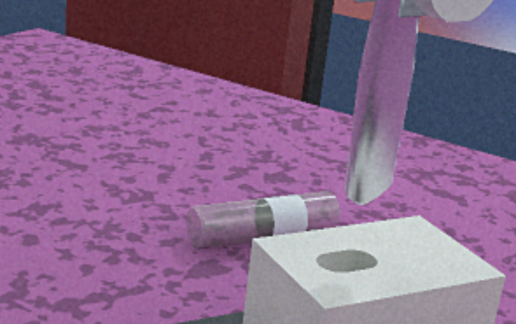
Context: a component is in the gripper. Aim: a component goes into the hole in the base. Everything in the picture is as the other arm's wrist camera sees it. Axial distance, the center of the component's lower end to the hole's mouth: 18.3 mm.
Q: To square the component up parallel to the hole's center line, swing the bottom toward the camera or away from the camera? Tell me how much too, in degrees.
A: 30.3 degrees toward
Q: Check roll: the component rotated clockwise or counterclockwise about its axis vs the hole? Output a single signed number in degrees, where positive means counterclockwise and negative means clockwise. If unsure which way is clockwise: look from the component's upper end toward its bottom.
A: 8.6
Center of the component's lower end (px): (367, 194)
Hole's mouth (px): (346, 260)
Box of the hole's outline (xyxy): [316, 249, 377, 272]
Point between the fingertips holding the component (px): (416, 6)
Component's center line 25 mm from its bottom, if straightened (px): (383, 98)
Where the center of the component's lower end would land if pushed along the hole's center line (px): (356, 259)
